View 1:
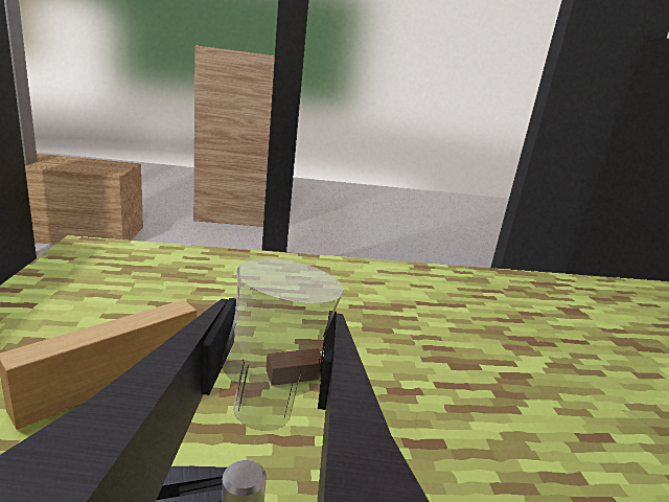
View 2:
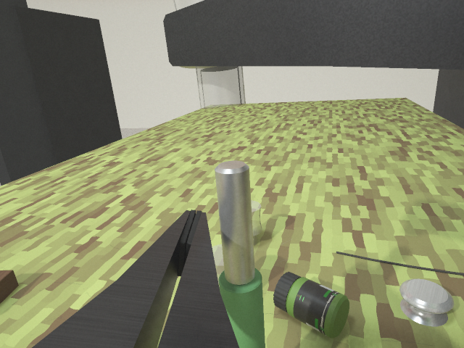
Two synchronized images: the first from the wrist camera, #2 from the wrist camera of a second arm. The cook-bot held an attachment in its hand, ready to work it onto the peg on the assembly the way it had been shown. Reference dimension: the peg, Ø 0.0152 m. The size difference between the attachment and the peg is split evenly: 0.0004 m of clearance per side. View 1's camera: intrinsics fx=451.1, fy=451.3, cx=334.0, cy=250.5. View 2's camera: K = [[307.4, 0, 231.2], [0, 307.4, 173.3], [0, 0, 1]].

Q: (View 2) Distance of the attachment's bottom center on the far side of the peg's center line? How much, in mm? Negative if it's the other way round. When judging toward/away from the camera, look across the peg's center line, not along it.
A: 5.1
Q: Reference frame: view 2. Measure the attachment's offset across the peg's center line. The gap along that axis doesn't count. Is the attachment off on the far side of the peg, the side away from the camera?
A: Yes
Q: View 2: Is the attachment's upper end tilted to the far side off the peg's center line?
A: yes
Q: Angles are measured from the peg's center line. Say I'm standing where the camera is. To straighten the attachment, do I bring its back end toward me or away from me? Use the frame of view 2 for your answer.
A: Toward
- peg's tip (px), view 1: [244, 473]
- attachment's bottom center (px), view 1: [262, 411]
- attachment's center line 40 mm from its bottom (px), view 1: [285, 305]
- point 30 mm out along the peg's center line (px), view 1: [249, 404]
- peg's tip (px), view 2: [231, 164]
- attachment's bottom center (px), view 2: [223, 106]
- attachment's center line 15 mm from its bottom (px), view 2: [219, 70]
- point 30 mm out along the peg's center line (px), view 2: [226, 94]
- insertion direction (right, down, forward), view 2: [0.07, 0.94, 0.33]
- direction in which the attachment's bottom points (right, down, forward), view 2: [0.10, 0.97, 0.20]
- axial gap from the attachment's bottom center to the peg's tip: 24.6 mm
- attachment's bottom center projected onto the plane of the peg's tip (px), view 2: [227, 161]
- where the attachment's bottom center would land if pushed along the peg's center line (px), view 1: [257, 466]
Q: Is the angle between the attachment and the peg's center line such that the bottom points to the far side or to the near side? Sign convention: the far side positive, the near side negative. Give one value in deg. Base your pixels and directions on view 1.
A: -4
